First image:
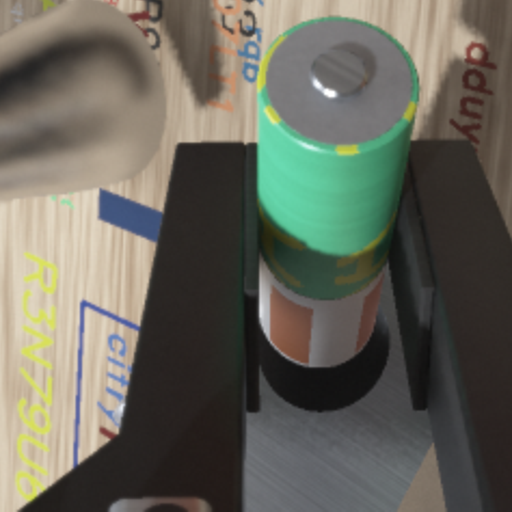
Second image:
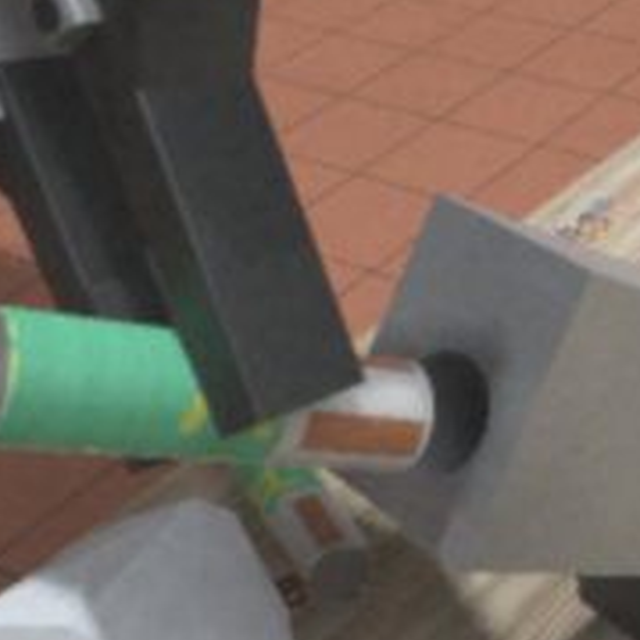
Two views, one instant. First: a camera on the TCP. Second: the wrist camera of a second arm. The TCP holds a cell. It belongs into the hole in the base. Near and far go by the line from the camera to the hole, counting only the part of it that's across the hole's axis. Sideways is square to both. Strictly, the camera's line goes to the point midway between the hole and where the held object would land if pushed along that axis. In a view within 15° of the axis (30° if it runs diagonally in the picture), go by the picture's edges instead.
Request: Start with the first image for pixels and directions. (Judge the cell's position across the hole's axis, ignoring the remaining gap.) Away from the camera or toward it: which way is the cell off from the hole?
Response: away
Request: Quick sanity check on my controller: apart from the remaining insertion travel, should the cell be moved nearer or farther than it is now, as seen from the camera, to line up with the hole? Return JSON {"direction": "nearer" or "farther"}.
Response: {"direction": "nearer"}
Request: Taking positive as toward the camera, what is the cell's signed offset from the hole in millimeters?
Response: -1.1 mm
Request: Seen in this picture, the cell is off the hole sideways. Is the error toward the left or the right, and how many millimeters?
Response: Toward the right, 0.8 mm
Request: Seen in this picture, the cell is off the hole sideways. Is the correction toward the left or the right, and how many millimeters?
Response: Toward the left, 0.8 mm
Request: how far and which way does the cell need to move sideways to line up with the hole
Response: 0.8 mm left
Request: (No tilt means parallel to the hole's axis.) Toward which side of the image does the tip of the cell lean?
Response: Left
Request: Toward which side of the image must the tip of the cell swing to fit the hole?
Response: Right
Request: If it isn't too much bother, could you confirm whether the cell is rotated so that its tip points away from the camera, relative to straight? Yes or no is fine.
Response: Yes
